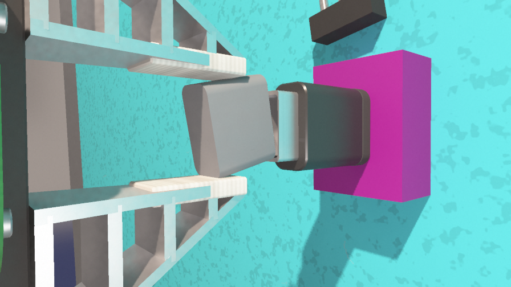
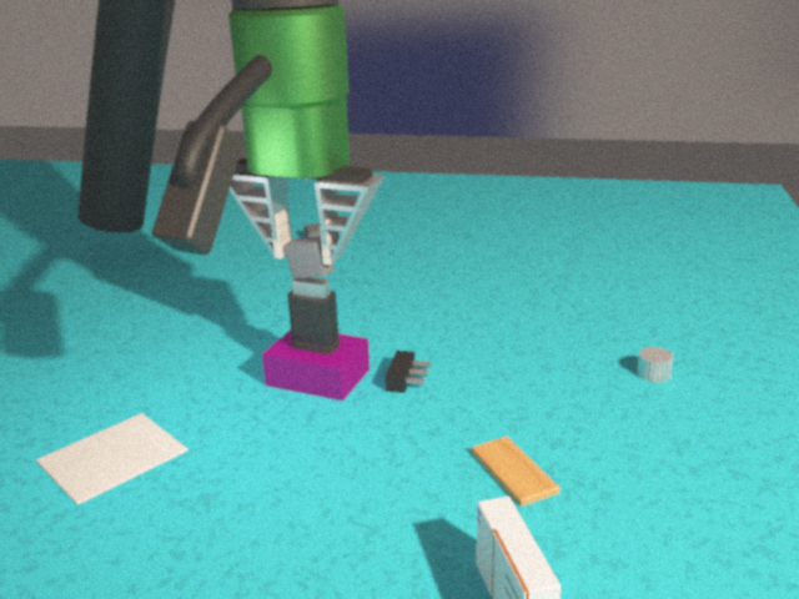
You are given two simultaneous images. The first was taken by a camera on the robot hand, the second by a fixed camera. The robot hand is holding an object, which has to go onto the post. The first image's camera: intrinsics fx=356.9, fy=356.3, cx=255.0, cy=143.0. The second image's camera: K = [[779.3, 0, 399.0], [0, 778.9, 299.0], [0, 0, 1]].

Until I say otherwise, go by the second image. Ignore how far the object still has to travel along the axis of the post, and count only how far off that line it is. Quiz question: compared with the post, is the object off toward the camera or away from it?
Toward it
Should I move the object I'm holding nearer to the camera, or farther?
I should move it farther.
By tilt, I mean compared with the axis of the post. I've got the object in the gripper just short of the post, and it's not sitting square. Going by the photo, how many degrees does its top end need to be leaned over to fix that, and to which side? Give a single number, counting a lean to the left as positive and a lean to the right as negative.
-11°
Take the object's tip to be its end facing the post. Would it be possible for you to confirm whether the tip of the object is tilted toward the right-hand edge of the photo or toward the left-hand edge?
It is tilted toward the right-hand edge.
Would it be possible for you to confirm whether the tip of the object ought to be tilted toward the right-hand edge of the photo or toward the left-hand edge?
It ought to be tilted toward the left-hand edge.
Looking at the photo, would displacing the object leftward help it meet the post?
Yes
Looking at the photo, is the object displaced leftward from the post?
No
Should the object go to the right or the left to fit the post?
It should go to the left.
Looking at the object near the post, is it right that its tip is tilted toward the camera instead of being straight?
Yes
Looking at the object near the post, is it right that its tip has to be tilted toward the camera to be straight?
No
